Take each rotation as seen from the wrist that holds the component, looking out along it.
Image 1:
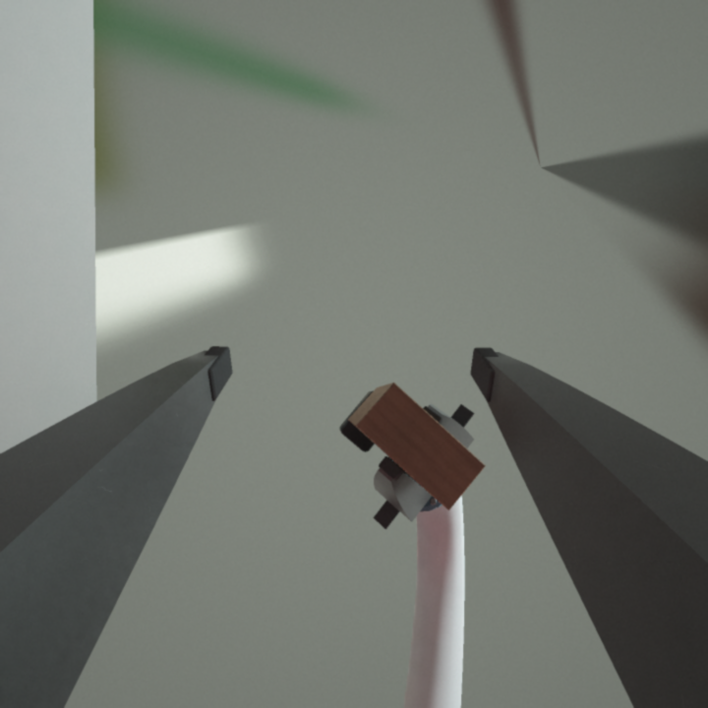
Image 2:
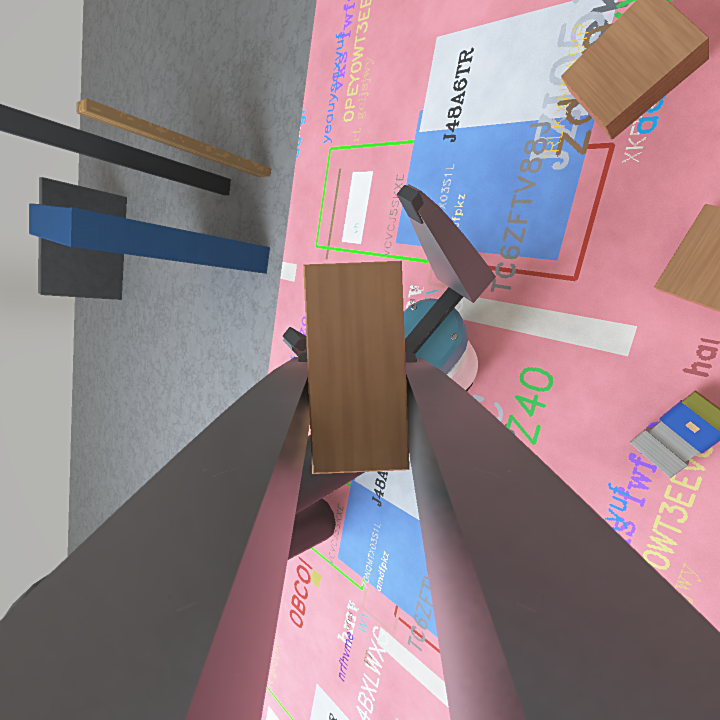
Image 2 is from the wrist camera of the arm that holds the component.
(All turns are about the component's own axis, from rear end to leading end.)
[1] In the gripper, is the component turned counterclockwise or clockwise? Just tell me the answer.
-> Counterclockwise

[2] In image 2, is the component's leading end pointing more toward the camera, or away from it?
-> Away

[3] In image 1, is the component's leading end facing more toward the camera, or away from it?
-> Toward
